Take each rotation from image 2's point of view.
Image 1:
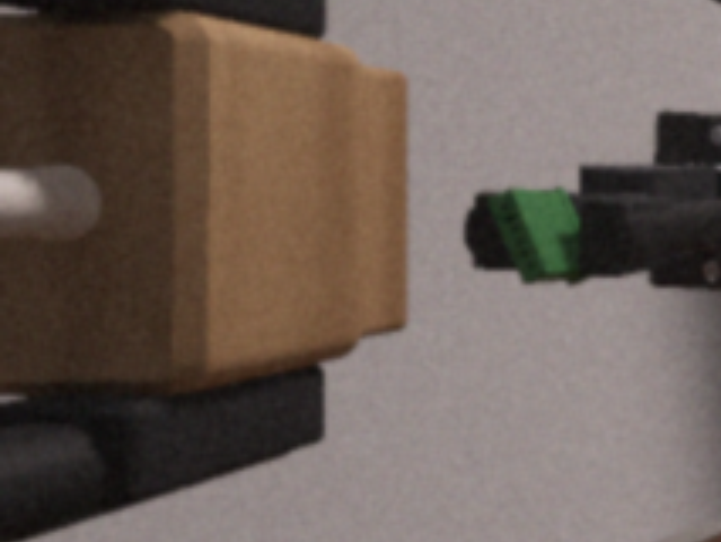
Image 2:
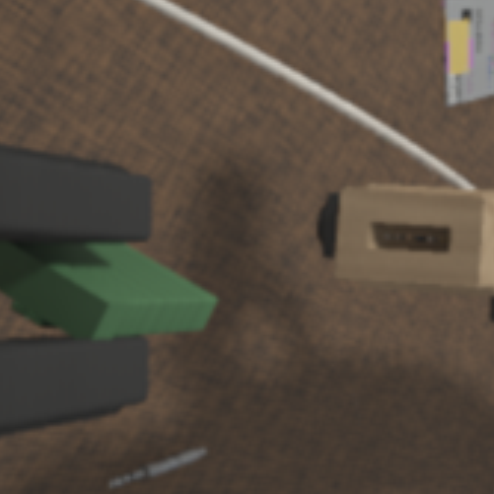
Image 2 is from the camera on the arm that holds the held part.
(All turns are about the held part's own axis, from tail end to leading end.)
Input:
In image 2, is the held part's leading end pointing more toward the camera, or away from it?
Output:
away
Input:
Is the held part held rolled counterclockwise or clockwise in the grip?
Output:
clockwise
